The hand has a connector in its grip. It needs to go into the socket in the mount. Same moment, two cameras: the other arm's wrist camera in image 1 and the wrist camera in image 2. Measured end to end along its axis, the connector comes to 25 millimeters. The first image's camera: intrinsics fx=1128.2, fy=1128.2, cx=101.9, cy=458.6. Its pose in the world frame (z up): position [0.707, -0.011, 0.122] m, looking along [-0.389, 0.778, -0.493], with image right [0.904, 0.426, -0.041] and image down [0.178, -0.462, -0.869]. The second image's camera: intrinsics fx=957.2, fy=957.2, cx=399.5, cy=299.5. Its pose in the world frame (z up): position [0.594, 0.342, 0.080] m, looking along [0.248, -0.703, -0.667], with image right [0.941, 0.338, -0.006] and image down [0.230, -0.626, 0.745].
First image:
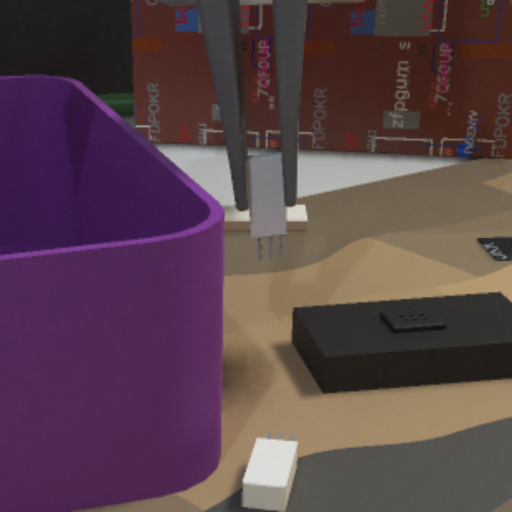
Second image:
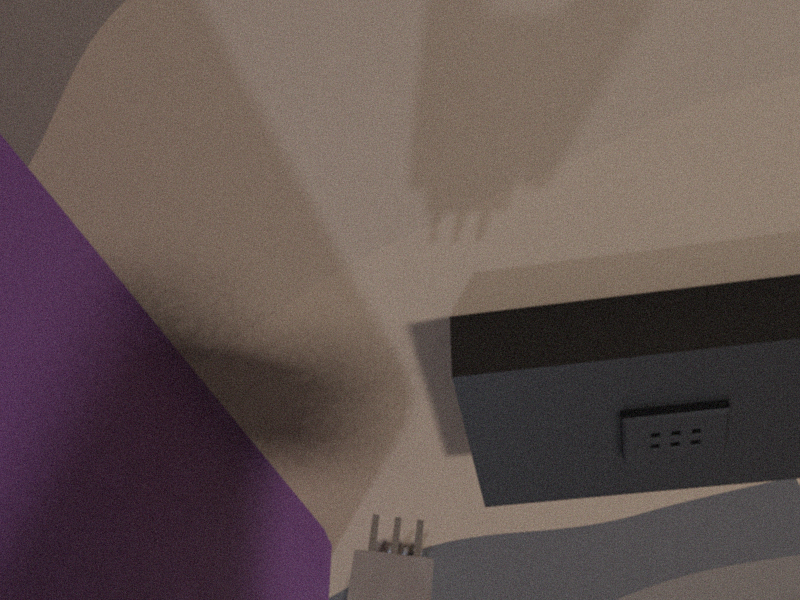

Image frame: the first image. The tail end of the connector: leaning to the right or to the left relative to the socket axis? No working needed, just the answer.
left
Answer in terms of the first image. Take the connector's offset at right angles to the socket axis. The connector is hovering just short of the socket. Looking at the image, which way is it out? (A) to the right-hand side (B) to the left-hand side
B
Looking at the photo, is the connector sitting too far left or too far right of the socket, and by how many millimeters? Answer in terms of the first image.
Too far left, 35.5 mm
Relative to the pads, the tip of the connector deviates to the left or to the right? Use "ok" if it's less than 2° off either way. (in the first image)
ok
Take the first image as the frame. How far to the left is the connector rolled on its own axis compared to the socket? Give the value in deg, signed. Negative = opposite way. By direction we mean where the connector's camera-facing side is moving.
+15
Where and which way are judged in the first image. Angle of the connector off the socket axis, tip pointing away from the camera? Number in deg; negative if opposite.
-8
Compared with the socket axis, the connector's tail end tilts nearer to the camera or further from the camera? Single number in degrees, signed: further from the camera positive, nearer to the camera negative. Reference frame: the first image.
+8
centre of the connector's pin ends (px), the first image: (270,257)
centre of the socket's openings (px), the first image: (412,317)
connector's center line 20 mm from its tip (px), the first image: (265,175)
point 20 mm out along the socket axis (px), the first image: (420,239)
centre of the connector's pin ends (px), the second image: (397,525)
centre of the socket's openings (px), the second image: (675,439)
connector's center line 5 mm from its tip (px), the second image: (393,562)
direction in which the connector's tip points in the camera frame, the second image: [0.09, -0.64, 0.76]
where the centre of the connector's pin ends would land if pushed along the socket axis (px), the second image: (398,421)
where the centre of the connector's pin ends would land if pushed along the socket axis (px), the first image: (268,311)
